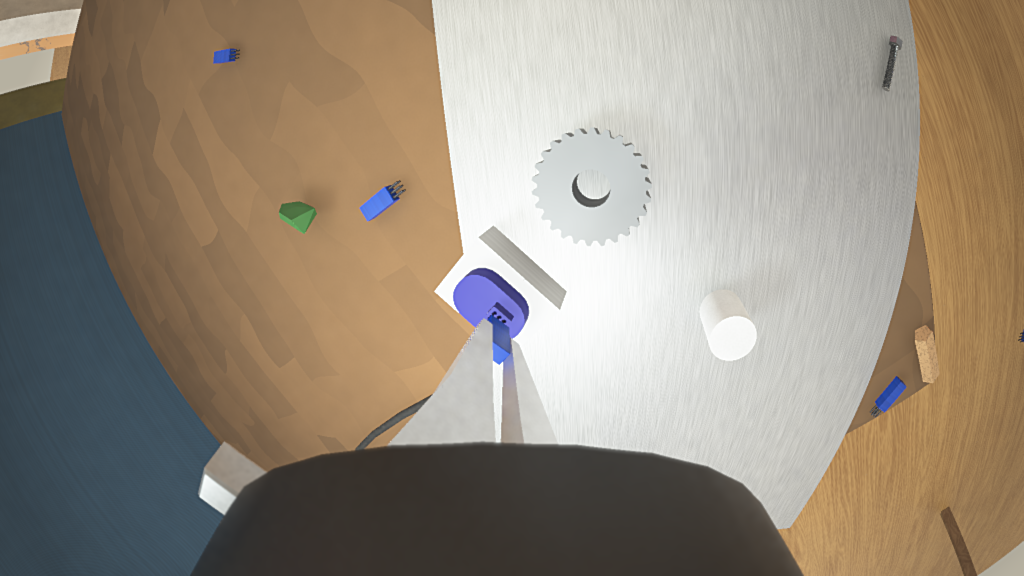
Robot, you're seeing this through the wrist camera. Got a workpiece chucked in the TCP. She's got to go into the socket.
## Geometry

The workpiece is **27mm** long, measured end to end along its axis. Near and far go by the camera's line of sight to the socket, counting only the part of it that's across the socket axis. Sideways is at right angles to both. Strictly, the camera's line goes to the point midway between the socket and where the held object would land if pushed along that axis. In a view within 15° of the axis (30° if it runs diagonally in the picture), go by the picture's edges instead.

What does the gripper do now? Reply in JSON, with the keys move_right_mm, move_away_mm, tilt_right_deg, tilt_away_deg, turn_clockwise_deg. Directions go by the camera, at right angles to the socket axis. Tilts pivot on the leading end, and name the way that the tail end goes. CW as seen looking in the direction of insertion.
{"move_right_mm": 0.6, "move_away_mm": 0.1, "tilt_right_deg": -13, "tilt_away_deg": 13, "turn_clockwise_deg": 0}
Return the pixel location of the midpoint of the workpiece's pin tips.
[495, 319]
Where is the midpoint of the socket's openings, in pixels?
[497, 319]
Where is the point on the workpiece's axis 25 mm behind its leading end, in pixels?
[495, 349]
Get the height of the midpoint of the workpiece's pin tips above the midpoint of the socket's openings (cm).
0.11 cm
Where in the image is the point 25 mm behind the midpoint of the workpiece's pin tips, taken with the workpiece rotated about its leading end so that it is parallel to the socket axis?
[473, 352]
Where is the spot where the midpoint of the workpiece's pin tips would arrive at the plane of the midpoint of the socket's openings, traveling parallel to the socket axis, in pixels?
[496, 318]
